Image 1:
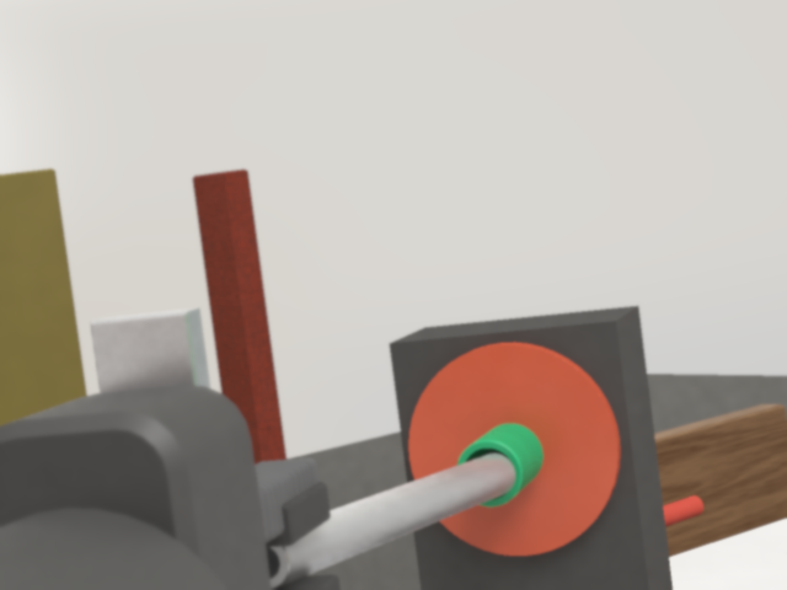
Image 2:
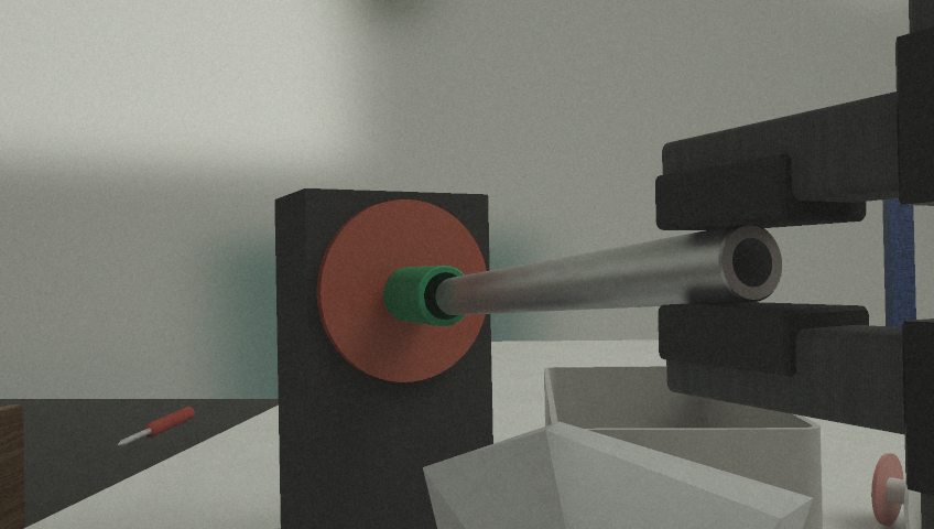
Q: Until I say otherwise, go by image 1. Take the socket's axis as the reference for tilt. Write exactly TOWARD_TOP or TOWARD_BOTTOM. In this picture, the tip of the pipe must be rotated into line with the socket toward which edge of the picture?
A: TOWARD_TOP
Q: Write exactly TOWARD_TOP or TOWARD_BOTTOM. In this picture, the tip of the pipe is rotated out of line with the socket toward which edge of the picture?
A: TOWARD_BOTTOM
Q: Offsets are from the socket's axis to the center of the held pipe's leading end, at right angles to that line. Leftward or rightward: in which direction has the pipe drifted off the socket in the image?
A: Rightward
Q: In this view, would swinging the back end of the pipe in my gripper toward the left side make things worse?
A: Yes
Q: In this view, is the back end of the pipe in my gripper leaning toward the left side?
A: Yes
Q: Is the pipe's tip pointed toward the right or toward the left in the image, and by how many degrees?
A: Toward the right, 8°
